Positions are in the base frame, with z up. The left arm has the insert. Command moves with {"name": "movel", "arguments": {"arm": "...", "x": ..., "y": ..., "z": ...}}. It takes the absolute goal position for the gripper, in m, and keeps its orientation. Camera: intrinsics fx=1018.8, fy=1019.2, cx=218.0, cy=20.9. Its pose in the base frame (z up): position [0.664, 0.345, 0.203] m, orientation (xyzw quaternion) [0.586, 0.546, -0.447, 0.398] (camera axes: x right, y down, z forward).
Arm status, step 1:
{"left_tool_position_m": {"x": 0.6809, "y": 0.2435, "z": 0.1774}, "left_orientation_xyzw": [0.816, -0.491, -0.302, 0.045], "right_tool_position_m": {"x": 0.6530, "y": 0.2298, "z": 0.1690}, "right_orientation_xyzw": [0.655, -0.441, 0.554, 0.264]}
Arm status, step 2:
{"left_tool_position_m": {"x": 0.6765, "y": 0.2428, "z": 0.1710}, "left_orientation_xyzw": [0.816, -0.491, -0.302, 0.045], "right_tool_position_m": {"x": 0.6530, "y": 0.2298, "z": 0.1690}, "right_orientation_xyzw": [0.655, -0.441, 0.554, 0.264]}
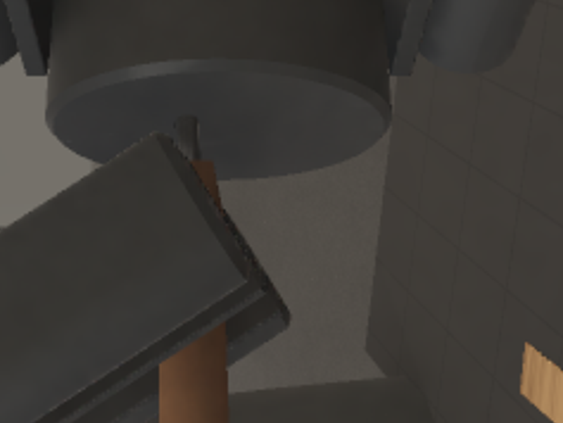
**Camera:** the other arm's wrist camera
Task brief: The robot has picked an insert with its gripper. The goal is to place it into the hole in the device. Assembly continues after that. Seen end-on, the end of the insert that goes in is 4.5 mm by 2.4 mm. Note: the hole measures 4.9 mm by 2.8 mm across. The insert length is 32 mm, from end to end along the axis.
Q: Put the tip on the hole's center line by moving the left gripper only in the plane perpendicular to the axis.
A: {"name": "movel", "arguments": {"arm": "left", "x": 0.6776, "y": 0.2399, "z": 0.1703}}
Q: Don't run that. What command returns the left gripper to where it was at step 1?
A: {"name": "movel", "arguments": {"arm": "left", "x": 0.6809, "y": 0.2435, "z": 0.1774}}
